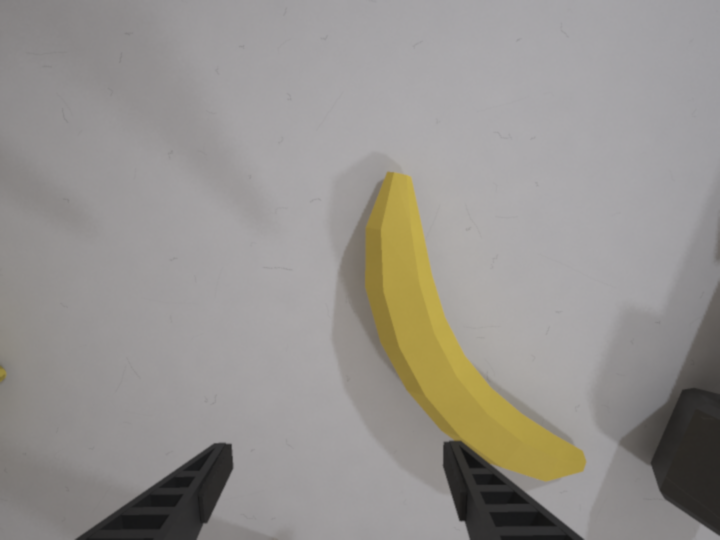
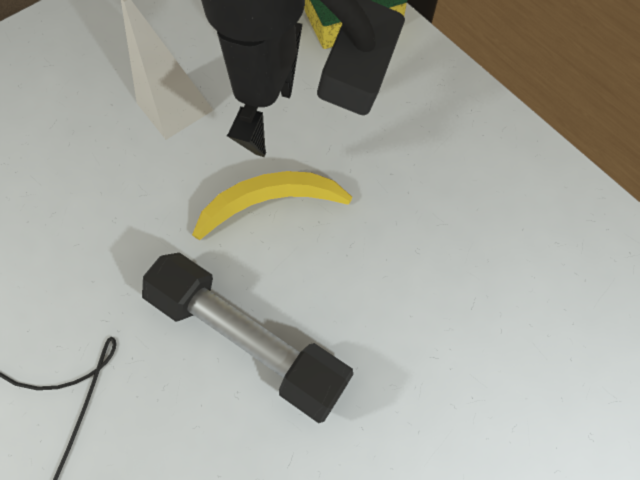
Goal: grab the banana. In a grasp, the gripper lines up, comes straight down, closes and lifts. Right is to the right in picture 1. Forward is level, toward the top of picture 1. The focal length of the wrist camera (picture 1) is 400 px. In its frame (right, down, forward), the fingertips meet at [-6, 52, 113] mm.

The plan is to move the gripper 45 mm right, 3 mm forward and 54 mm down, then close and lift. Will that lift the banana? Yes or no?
Yes

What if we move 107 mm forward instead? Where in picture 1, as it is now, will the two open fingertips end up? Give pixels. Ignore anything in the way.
[207, 44] and [459, 39]

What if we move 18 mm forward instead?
[229, 394] and [445, 392]

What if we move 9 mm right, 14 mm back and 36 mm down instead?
[288, 428] and [445, 427]
